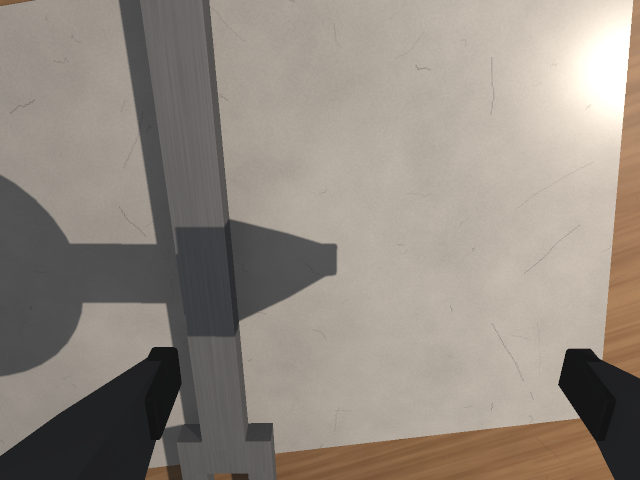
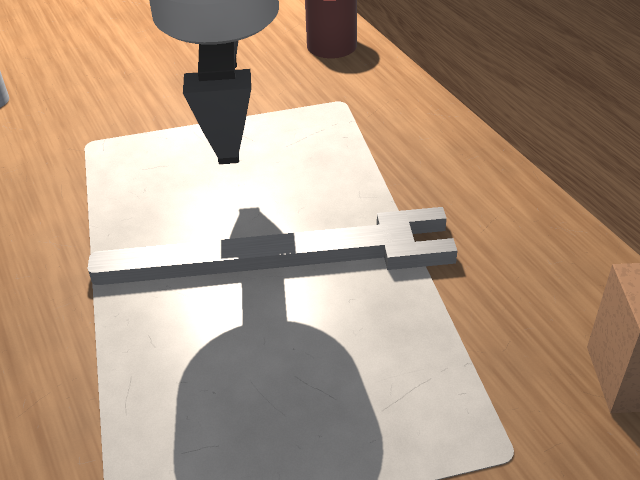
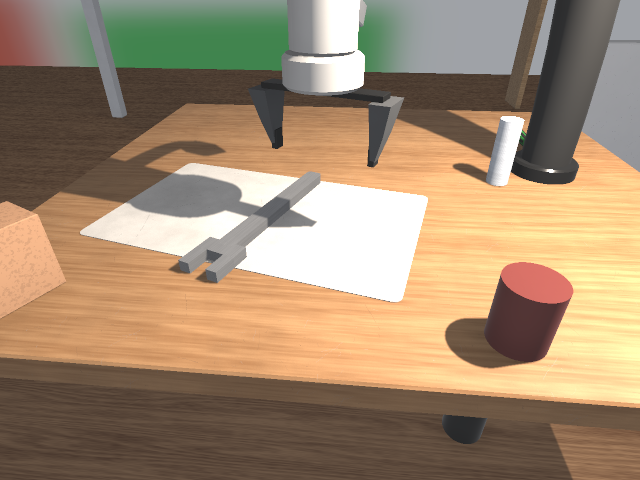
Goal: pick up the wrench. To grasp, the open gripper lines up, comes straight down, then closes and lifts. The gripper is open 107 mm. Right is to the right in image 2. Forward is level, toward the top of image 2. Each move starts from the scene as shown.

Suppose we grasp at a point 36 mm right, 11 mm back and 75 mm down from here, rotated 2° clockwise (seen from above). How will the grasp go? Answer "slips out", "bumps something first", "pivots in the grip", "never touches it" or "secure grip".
bumps something first

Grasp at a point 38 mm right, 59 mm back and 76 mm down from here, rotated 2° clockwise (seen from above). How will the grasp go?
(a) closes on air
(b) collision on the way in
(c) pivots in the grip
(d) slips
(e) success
e

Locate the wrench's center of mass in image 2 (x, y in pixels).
(288, 249)

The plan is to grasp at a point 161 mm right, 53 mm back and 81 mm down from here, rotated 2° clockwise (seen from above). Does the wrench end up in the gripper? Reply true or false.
false

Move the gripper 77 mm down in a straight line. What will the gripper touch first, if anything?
The wrench
